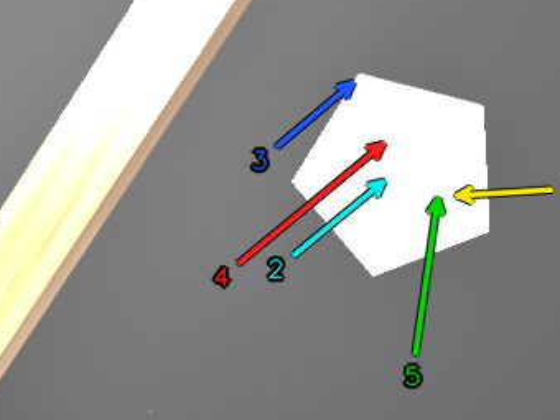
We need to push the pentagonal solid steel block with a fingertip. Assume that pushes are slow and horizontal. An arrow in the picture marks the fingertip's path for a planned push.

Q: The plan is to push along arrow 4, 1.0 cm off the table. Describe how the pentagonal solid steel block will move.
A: It slides, and turns clockwise by about 25° (seen from above).

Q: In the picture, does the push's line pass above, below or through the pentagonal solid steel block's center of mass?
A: Above it

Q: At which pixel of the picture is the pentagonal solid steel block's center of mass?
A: (399, 171)

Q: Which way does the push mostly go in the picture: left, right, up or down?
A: right

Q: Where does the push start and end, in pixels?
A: From (239, 262) to (382, 144)
